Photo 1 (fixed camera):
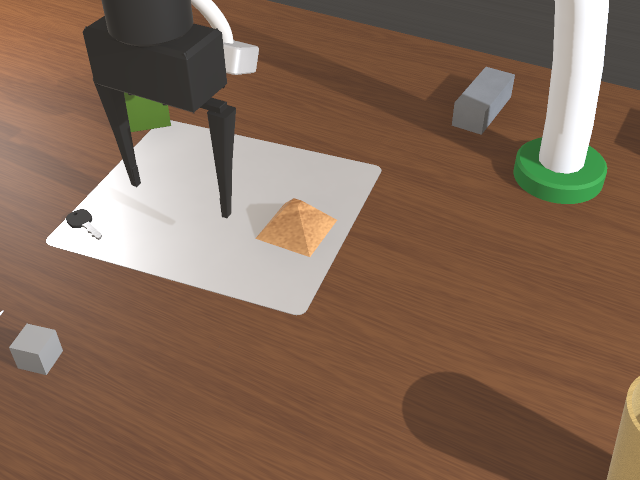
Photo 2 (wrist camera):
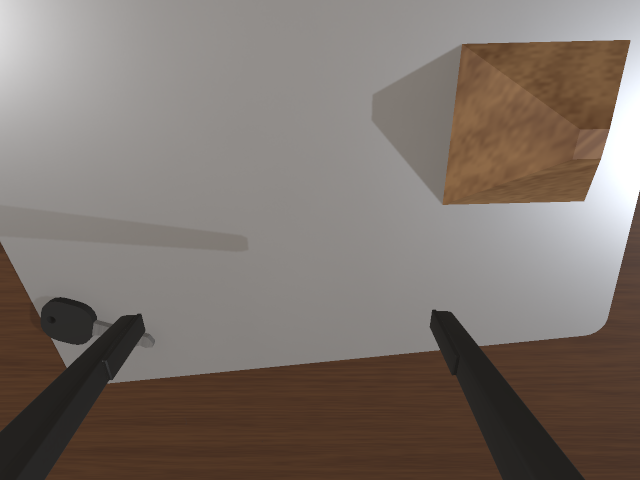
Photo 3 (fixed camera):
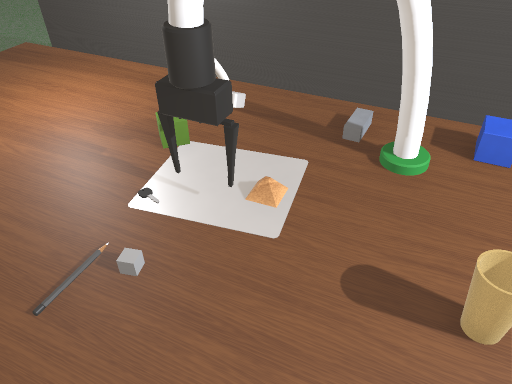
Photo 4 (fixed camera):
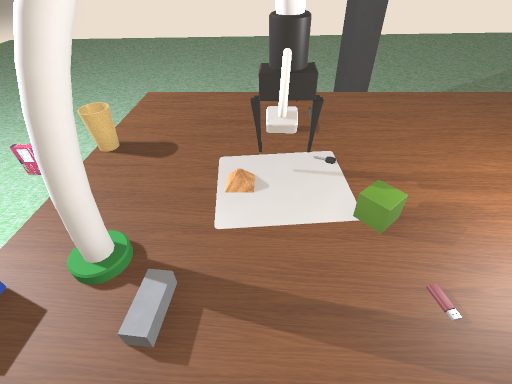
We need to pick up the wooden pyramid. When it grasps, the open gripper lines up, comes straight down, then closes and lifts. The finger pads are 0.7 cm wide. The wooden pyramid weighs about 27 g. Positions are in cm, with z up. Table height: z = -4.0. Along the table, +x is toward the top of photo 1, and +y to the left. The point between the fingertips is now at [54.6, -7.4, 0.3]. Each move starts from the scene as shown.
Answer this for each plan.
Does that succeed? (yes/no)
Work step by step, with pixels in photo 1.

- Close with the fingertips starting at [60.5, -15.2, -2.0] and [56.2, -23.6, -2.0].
Open fingertips: [270, 178] and [356, 205]
Their height above the table: 2.0 cm
Way in: clear.
Between the pads: nothing. They close 1.7 cm to the side of it.
Answer: no

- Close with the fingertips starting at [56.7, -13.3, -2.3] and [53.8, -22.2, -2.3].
Open fingertips: [248, 205] and [343, 224]
Their height above the table: 1.7 cm
Way in: clear.
The fingers overlap it by 1.7 cm from their tips.
They meet a corner or a slope.
That's too steep for friction to hold.
Answer: no
